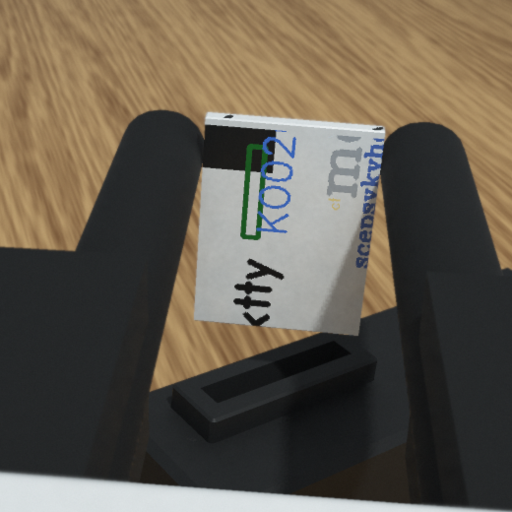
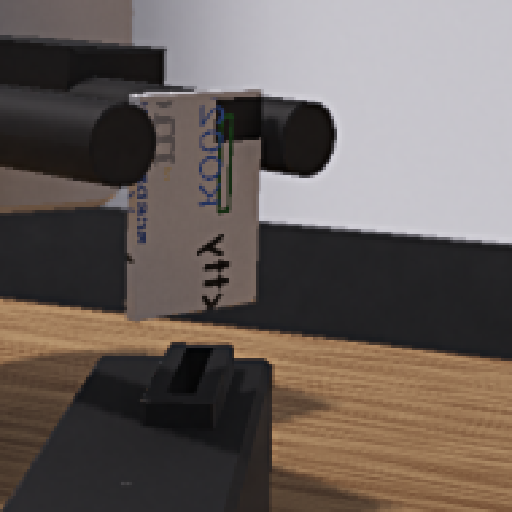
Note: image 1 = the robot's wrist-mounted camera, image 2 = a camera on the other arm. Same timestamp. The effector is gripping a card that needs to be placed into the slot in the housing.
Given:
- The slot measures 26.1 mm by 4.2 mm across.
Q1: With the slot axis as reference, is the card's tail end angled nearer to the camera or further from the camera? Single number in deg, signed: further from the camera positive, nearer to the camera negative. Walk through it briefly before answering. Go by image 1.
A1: If it were straight, the card would be seen about 58° from end-on
It's seen about 58° from end-on
Its tail end leans 58 - 58 = 0°
Answer: 0

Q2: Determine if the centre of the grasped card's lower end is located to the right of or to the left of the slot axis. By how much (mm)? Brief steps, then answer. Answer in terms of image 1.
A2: Lower end at (275, 324), slot at (278, 370)
Gap along the axis ≈ 8.6 mm
Pushed straight in, it lands at (269, 373)
Its miss has a component of 8.6 px to the left
Scale that way ≈ 6.68 px/mm
Offset = 8.6 / 6.68 = 1.3 mm
Answer: Left, 1.3 mm

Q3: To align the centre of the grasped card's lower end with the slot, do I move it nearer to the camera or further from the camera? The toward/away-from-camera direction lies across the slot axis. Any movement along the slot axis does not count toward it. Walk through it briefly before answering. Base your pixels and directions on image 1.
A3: Image 1: lower end at (275, 324), slot at (278, 370)
Image 2: lower end at (192, 310), slot at (190, 369)
Let g be the gap along the axis, d the offset away from image 1's camera, and s the offset to the right in image 1
s ≈ -1.3 mm
In image 1 it looks 6.4 mm out along the axis: 0.83 g + 0.56 d = 6.4
In image 2 it looks 8.8 mm out along the axis: 0.96 g - 0.2 d - 0.17 s = 8.8
Solving: g = 8.6 mm, d = -1.4 mm
Answer: Further

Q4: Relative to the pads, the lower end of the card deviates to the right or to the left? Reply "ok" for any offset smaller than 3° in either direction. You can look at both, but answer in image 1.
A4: ok

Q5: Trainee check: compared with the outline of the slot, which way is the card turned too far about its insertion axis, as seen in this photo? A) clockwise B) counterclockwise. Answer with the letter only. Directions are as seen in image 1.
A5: A

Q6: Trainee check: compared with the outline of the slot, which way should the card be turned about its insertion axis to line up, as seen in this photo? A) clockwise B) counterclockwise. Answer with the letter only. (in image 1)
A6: B

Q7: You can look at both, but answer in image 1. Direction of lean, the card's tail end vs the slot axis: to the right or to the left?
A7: Left

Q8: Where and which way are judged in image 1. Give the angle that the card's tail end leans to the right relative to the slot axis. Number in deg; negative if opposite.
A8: -2
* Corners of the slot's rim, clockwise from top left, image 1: (200, 388), (333, 340), (351, 353), (217, 403)
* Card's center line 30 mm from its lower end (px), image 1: (293, 135)
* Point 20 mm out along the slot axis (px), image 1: (293, 254)
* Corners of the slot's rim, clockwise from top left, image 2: (186, 347), (213, 348), (194, 394), (165, 393)
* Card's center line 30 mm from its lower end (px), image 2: (198, 105)
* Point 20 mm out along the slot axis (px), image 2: (191, 236)
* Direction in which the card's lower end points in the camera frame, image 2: [-0.03, 0.97, 0.25]
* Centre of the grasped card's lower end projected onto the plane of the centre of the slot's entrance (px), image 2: (192, 366)

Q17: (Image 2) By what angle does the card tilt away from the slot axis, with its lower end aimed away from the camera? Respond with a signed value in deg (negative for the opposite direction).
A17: -1
